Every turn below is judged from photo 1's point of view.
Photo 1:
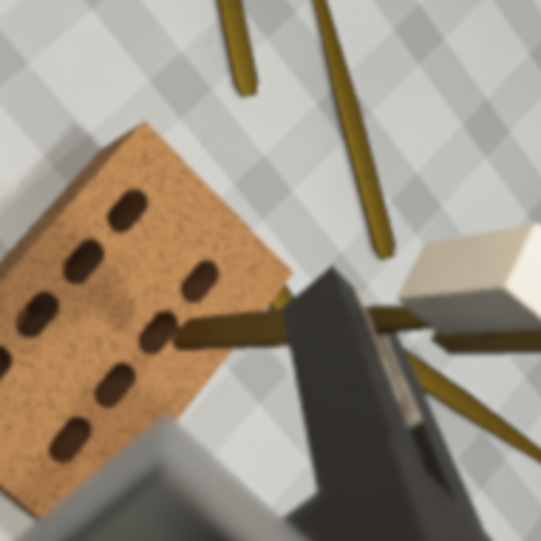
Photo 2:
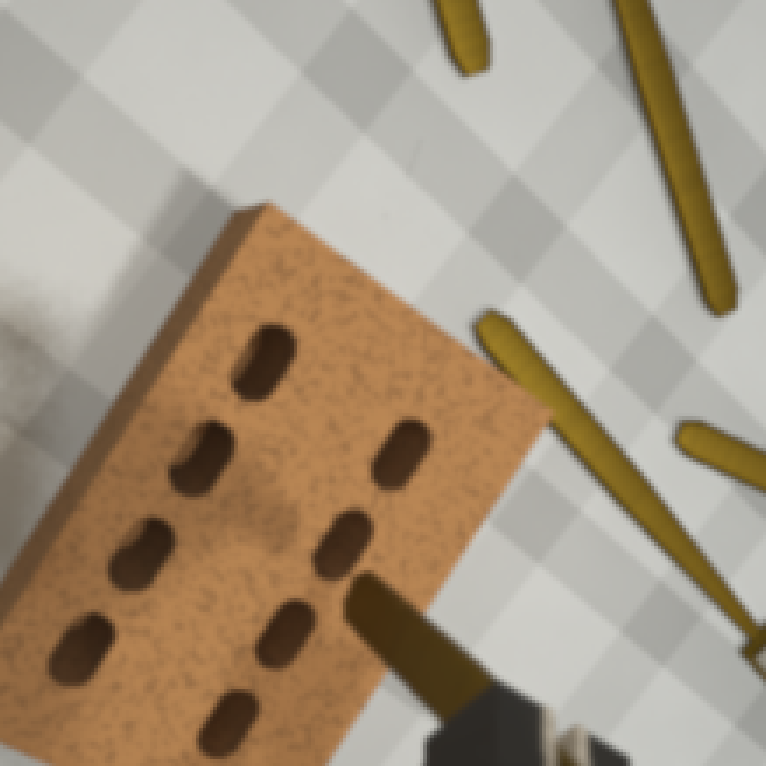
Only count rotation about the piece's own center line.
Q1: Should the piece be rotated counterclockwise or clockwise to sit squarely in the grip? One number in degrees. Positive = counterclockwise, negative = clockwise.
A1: -9
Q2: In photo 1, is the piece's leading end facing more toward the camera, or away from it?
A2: Away
